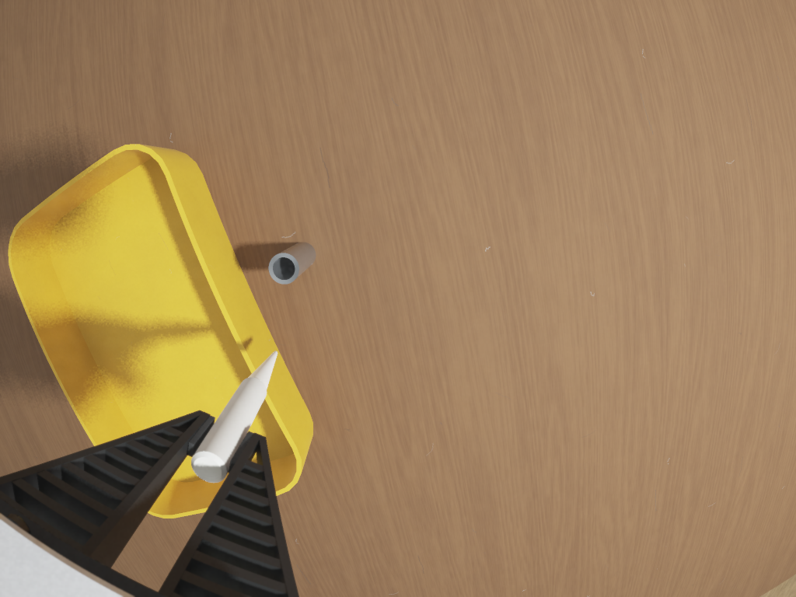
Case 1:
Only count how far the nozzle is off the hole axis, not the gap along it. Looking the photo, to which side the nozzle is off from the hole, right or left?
Left
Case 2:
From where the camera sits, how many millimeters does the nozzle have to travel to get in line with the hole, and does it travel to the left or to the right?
4 mm, to the right
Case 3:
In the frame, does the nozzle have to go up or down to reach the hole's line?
It has to go up in the frame.
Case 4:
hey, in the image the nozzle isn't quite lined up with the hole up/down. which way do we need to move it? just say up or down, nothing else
up
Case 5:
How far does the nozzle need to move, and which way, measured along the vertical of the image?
33 mm toward the top
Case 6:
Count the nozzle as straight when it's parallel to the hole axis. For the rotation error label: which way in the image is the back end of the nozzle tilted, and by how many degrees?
Right, 2°
